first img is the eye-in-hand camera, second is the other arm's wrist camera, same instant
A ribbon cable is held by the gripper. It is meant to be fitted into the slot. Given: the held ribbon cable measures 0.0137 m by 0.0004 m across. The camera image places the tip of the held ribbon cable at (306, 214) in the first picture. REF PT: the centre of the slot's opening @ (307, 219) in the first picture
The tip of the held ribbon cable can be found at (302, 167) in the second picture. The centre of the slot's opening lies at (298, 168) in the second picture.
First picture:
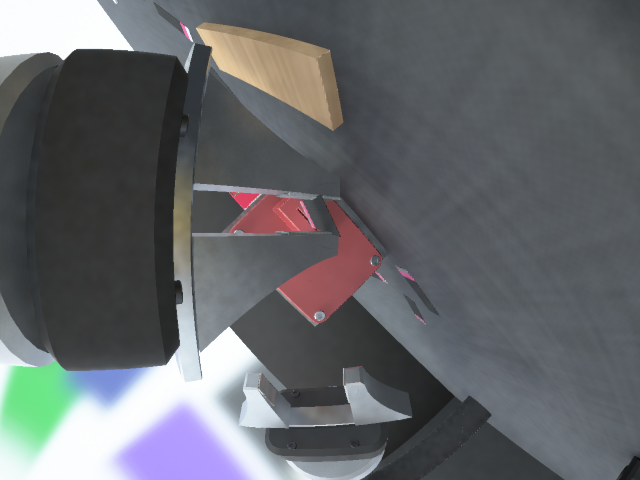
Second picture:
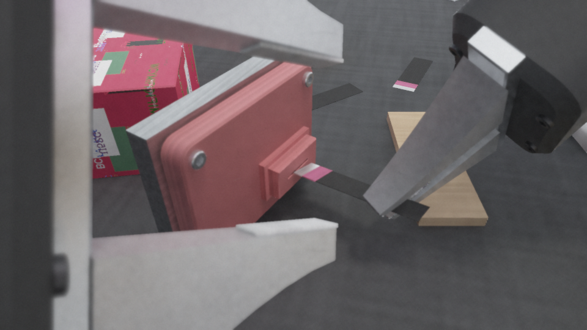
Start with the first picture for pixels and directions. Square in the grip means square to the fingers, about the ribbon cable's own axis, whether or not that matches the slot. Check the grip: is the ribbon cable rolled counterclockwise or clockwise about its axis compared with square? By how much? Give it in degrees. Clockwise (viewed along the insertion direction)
Counterclockwise, 28 degrees
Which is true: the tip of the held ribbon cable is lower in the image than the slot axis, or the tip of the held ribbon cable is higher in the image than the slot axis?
Higher
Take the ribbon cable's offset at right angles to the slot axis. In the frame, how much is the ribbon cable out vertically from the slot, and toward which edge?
2.3 mm, toward the top edge
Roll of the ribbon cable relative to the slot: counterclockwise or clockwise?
Clockwise
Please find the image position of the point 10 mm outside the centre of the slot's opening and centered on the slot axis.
(311, 219)
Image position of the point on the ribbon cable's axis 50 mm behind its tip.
(330, 216)
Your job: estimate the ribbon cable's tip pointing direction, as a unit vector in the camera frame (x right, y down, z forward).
[-0.16, -0.08, 0.98]
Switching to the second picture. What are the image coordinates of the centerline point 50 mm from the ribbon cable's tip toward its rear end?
(423, 213)
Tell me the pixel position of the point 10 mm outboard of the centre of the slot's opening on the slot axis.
(320, 176)
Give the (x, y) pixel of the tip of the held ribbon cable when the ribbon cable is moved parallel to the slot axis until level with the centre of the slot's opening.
(301, 167)
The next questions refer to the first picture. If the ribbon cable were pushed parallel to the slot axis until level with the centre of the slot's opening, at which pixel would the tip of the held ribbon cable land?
(306, 214)
